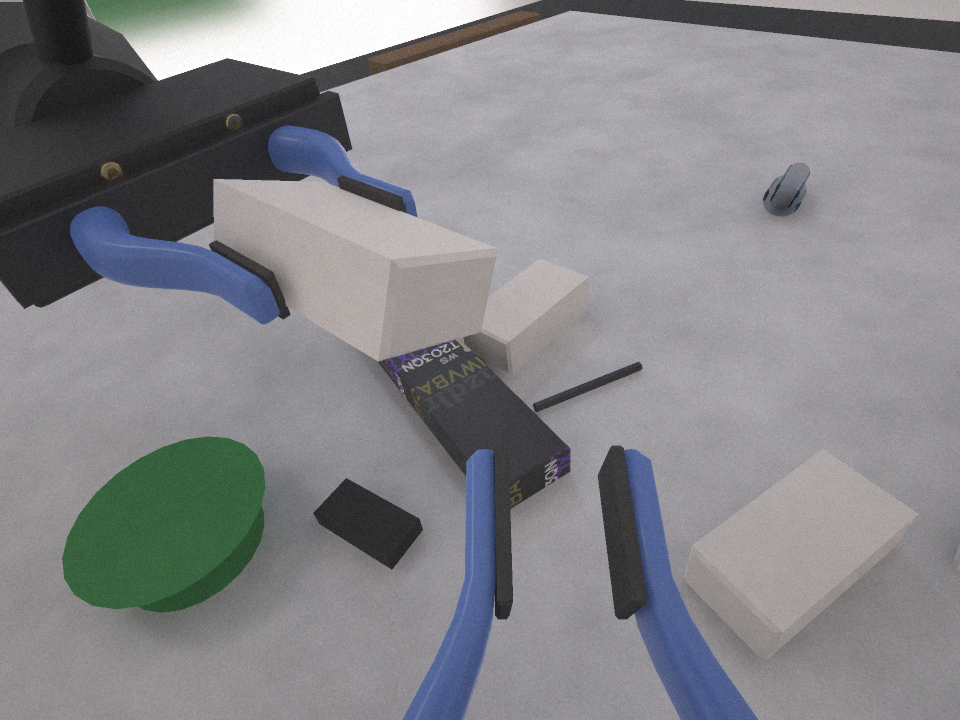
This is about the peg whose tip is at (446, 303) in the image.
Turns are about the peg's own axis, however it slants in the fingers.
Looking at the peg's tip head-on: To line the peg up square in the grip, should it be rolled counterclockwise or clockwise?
Counterclockwise
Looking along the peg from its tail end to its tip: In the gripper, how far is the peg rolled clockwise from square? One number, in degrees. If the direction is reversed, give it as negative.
-24
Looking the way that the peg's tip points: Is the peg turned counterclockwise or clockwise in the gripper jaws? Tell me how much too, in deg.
Counterclockwise, 24°
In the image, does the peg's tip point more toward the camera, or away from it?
Toward
